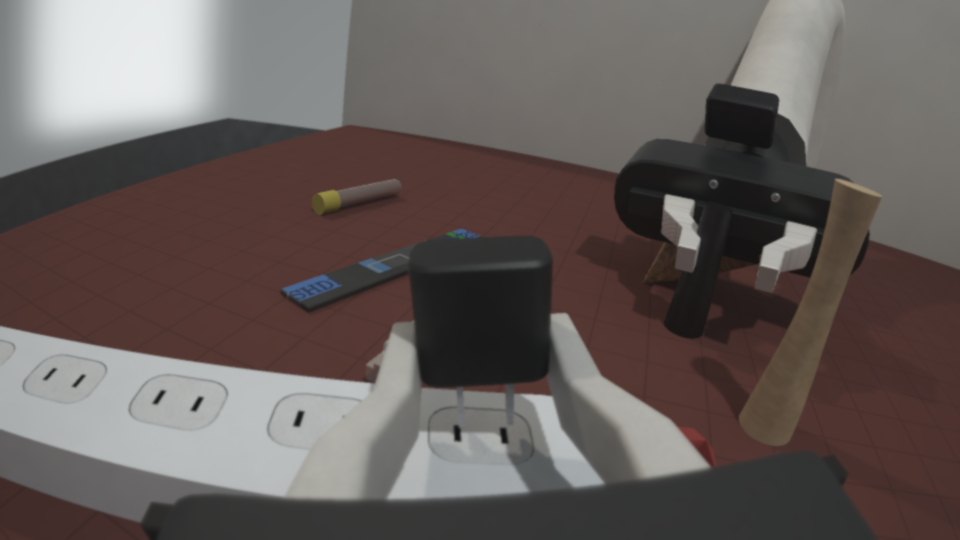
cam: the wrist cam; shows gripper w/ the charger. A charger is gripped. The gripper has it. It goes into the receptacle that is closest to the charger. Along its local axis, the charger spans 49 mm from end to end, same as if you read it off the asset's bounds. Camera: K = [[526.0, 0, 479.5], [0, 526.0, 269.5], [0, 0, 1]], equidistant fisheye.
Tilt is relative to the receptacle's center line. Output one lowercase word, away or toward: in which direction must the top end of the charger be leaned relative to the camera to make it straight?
away
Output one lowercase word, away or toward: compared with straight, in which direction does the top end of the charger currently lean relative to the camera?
toward
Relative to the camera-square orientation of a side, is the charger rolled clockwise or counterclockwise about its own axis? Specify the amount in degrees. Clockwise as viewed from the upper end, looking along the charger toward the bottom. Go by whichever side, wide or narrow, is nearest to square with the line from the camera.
Counterclockwise, 2 degrees
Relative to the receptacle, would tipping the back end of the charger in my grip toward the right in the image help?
Yes
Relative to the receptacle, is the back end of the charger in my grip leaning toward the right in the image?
No
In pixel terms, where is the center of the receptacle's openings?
[480, 434]
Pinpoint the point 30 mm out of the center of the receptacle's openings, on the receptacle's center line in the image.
[496, 342]
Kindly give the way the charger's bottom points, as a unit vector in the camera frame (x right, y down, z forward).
[0.03, 0.91, 0.42]
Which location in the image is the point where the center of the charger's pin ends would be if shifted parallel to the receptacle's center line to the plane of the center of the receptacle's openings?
[483, 433]
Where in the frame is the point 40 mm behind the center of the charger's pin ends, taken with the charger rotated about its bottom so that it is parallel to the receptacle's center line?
[508, 285]
